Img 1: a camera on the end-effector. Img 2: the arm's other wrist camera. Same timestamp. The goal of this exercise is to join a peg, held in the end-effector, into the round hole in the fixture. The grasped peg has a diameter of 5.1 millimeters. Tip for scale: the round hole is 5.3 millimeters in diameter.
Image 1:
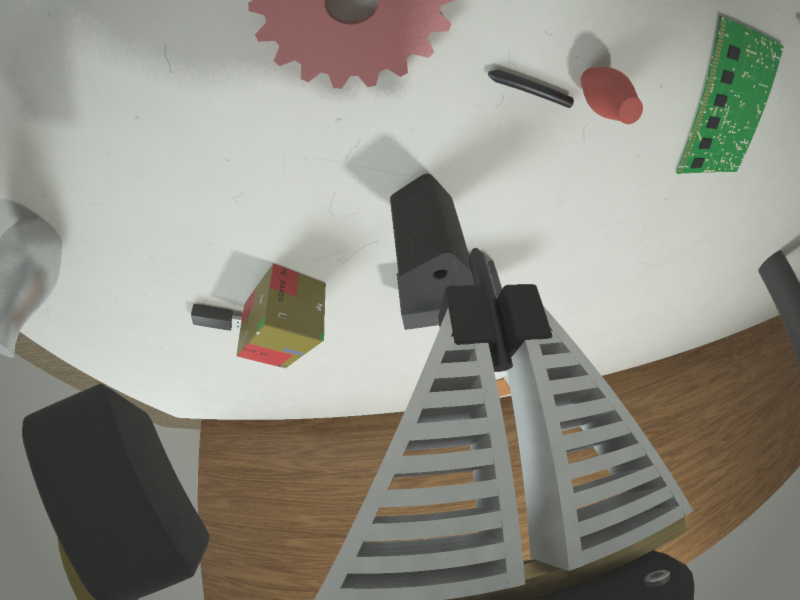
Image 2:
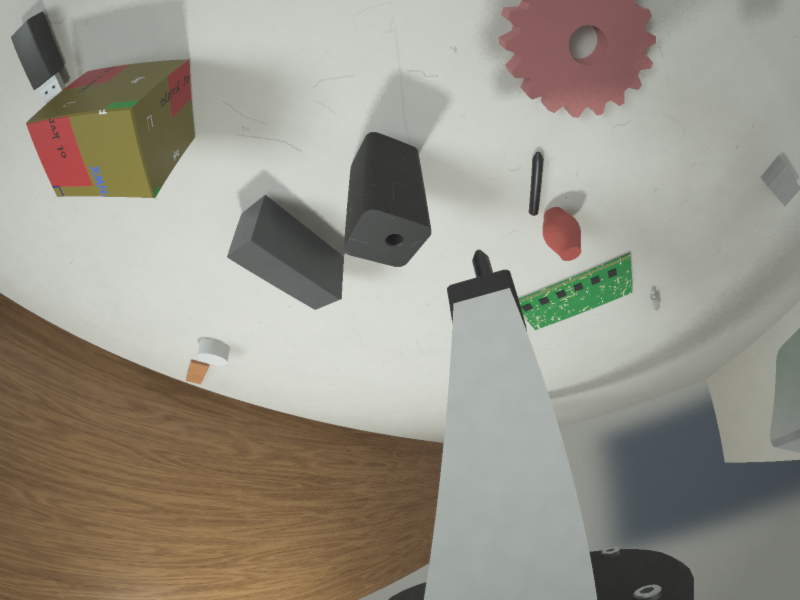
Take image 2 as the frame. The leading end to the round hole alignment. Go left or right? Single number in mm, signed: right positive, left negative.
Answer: -24.6

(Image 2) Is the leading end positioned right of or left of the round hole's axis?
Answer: Right

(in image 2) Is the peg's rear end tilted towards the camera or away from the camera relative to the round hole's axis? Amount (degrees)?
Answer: Towards, 2°
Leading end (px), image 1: (475, 250)
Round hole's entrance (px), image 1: (440, 274)
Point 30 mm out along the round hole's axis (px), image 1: (455, 350)
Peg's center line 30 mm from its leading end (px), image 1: (497, 343)
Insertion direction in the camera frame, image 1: [-0.09, -0.84, 0.53]
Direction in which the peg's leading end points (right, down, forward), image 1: [-0.06, -0.83, 0.55]
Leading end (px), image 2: (478, 251)
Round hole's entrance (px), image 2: (394, 240)
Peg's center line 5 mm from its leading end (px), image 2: (482, 265)
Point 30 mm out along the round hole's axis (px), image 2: (399, 326)
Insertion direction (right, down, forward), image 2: [-0.05, -0.86, 0.52]
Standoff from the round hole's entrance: 9.4 mm
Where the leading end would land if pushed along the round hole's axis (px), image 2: (472, 228)
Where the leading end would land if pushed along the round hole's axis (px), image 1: (468, 227)

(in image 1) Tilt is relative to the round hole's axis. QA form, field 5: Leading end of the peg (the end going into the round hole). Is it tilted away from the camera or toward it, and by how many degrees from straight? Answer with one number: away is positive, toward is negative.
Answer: 2°

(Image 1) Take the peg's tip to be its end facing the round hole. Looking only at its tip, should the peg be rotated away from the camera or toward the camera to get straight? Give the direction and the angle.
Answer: Toward the camera, 2°
